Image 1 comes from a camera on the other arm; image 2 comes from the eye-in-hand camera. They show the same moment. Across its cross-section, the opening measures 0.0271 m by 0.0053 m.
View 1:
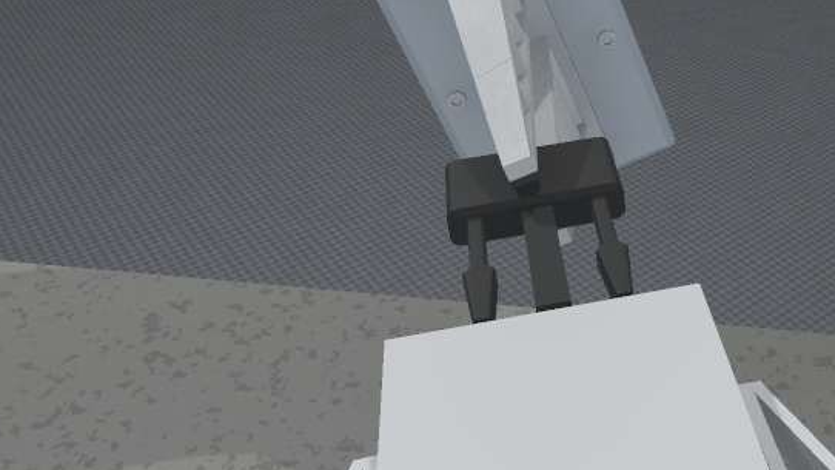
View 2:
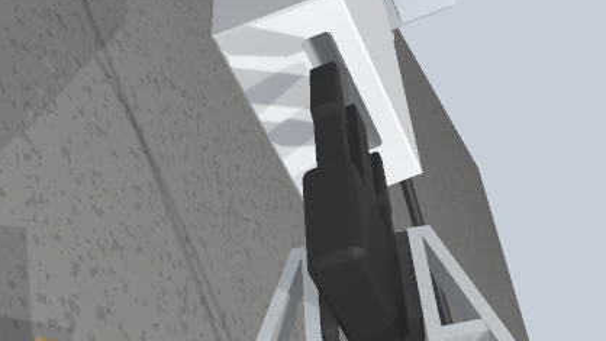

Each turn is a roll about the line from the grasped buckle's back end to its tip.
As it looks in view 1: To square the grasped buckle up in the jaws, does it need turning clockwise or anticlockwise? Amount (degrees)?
anticlockwise, 14.9 degrees
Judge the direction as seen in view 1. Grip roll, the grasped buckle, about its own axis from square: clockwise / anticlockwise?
clockwise
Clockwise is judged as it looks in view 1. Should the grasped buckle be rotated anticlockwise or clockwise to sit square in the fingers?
anticlockwise
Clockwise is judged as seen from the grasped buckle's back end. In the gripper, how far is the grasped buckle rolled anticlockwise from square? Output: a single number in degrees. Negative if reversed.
+14.9
